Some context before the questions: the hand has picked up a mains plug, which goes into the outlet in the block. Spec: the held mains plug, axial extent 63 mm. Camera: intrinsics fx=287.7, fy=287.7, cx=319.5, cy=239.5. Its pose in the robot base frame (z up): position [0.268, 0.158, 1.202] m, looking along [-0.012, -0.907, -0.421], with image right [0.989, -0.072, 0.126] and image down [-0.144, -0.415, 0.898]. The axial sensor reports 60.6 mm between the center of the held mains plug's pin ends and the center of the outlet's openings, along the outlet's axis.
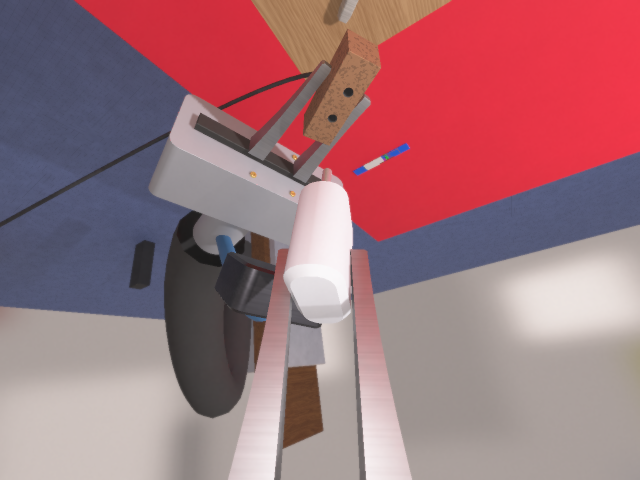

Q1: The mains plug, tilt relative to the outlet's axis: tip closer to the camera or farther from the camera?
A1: farther
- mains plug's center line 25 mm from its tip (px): (326, 224)
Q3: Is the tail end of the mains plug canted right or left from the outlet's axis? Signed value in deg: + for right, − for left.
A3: -3.6
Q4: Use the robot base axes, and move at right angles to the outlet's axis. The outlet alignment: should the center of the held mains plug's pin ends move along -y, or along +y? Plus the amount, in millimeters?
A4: 0.4 mm +y
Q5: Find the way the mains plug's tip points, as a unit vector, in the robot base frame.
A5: [0.19, -0.28, -0.94]
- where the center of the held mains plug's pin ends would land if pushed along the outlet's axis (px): (329, 107)
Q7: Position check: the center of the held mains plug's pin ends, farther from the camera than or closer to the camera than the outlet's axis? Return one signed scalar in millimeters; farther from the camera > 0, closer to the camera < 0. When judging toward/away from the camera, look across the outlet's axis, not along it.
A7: 0.5
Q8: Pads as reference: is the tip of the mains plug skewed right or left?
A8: right
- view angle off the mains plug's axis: 39.4 degrees
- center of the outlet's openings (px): (340, 106)
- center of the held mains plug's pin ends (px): (330, 187)
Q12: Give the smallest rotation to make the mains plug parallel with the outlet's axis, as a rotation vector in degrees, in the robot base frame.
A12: [11, 4, 1]
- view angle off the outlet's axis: 35.7 degrees
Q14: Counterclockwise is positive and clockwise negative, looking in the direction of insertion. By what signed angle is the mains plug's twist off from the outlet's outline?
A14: +36.4°
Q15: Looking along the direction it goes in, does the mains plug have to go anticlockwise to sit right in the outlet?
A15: No
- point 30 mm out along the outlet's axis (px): (341, 142)
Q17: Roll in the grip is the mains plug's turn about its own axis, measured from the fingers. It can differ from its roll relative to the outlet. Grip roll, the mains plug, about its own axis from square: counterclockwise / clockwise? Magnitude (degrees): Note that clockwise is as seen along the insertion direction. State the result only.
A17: 10.0 degrees counterclockwise
